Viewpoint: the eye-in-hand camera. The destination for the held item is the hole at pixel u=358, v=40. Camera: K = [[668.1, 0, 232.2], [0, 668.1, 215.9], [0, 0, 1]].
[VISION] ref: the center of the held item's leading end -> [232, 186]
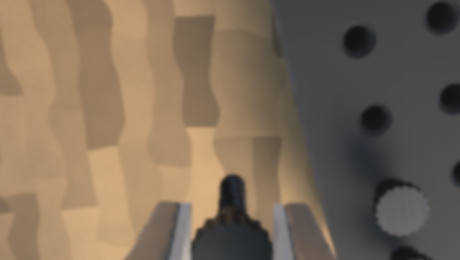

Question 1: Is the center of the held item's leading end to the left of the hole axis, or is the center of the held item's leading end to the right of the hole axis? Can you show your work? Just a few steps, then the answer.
Tip at [232, 186], hole at [358, 40]
Gap along the axis ≈ 41.4 mm
Pushed straight in, it lands at [233, 137]
Its miss has a component of 121.5 px left
Scale that way ≈ 3.67 px/mm
Offset = 121.5 / 3.67 = 33.1 mm
=> Left

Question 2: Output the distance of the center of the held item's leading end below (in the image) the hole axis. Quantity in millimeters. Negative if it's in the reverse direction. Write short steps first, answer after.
Tip at [232, 186], hole at [358, 40]
Gap along the axis ≈ 41.4 mm
Pushed straight in, it lands at [233, 137]
Its miss has a component of 97.3 px toward the bottom of the picture
Scale that way ≈ 3.67 px/mm
Offset = 97.3 / 3.67 = 26.5 mm
=> 26.5
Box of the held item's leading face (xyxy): [219, 173, 245, 198]
